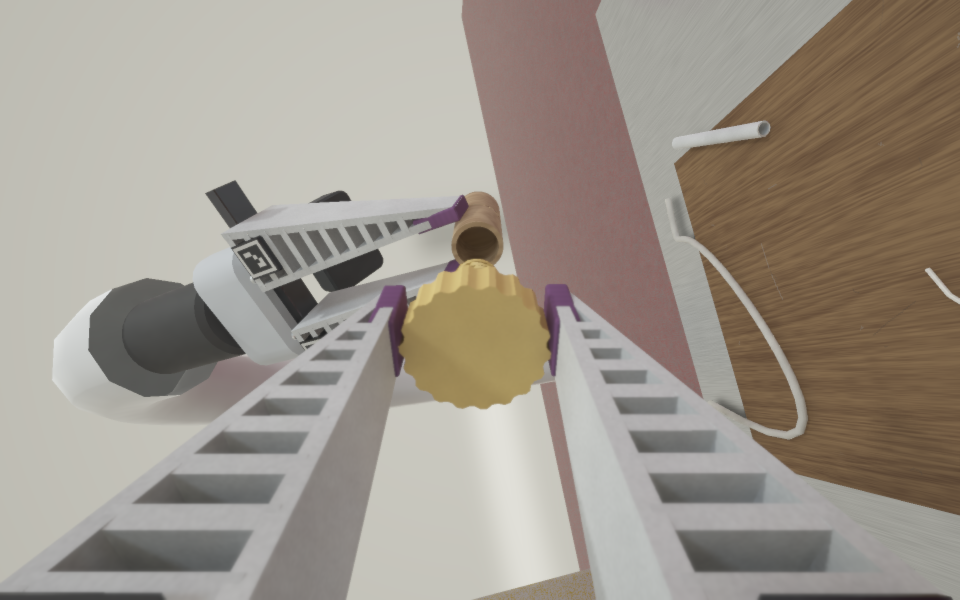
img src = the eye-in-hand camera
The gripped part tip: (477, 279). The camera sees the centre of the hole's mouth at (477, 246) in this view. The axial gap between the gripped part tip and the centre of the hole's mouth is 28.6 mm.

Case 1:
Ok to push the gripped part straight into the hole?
Yes. It's lined up and straight, so slide it straight in.
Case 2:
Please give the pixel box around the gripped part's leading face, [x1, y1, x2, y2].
[455, 259, 498, 297]
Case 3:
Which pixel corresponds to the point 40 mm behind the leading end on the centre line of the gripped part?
(475, 348)
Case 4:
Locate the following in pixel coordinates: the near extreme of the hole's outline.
(477, 226)
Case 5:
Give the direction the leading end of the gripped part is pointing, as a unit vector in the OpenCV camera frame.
[0.01, -0.48, 0.88]
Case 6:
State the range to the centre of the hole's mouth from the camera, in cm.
17.1 cm
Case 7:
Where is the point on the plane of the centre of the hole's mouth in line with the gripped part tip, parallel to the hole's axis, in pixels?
(477, 247)
